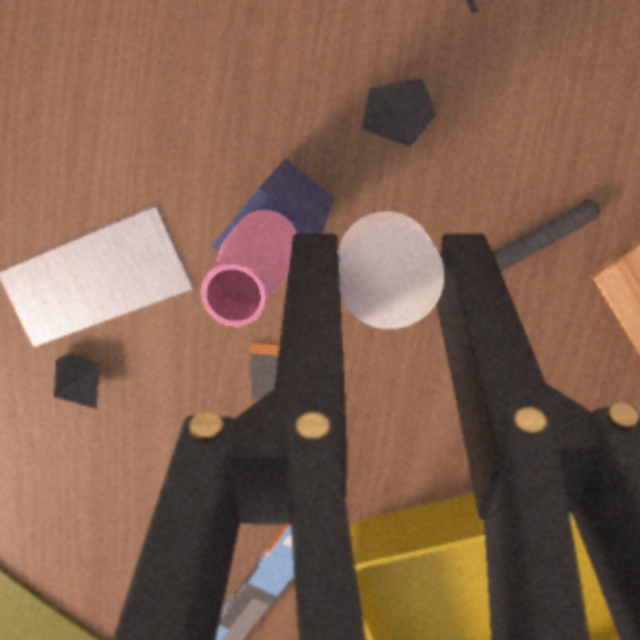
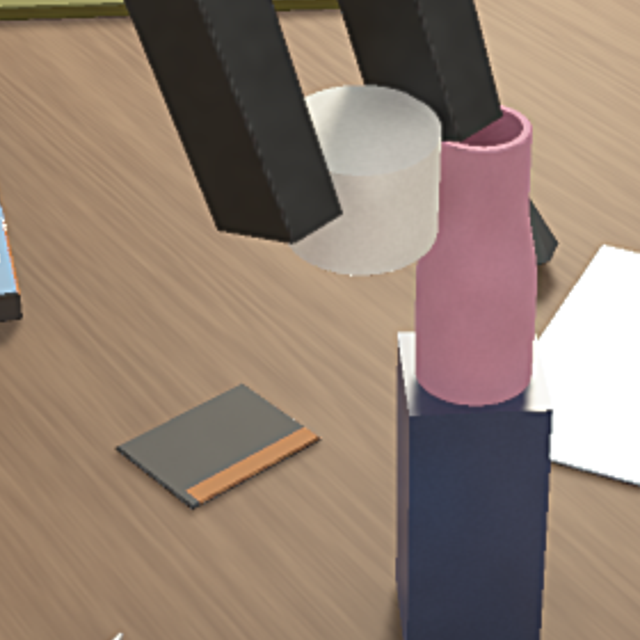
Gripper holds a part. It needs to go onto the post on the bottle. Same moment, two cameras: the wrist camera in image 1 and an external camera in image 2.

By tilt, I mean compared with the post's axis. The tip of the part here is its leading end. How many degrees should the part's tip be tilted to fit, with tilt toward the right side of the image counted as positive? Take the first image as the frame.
2°
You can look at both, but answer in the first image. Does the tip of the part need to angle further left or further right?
Further right
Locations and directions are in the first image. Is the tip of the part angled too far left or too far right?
Too far left
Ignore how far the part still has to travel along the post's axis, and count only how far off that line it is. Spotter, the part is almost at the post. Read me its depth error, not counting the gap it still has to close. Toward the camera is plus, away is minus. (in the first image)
+20.4 mm
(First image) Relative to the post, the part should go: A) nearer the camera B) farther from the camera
B
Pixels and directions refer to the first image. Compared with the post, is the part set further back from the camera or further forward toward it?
Further forward
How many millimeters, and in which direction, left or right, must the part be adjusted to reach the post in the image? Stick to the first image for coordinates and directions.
30.2 mm, left
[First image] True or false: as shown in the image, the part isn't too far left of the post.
True
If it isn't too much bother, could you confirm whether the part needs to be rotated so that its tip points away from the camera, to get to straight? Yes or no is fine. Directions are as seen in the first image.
No
